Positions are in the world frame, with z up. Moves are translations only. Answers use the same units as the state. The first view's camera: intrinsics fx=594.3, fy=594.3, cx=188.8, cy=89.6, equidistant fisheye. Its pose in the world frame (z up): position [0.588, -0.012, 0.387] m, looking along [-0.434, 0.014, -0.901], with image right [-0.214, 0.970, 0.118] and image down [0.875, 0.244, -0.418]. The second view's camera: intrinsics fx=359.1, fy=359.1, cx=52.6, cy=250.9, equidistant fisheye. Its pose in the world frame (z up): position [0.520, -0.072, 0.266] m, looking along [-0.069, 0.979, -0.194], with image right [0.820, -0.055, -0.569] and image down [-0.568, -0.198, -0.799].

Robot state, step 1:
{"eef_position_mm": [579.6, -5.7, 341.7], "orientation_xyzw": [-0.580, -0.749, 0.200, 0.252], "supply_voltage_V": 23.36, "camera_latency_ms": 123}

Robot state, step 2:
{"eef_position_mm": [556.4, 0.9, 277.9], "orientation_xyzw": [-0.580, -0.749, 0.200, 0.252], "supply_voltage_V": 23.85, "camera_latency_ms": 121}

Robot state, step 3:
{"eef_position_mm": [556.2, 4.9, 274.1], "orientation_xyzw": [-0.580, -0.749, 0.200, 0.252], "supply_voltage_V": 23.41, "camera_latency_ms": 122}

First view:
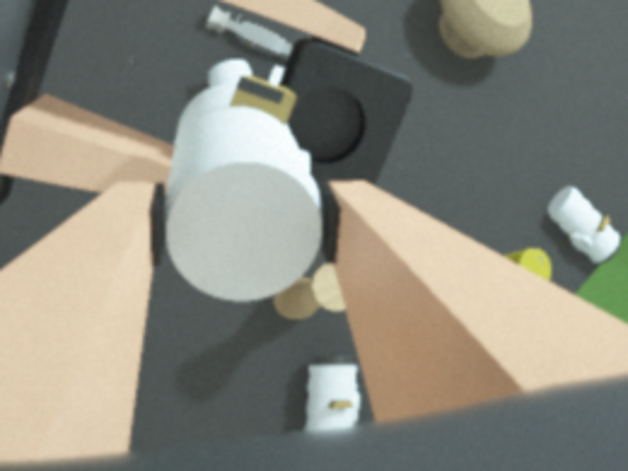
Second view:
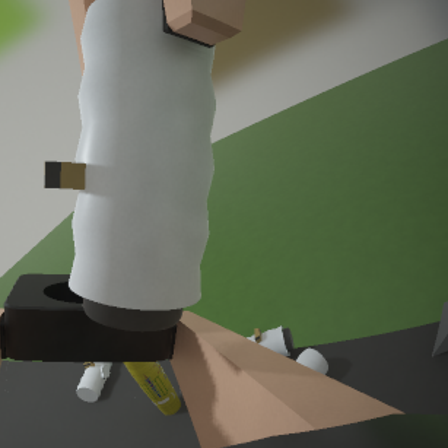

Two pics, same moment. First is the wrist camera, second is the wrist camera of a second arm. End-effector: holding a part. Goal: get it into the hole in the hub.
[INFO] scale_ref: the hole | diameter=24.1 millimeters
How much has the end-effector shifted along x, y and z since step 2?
[-0.2, 4.0, -3.8]
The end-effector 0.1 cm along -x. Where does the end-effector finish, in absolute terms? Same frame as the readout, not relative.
[555.2, 4.9, 274.1]
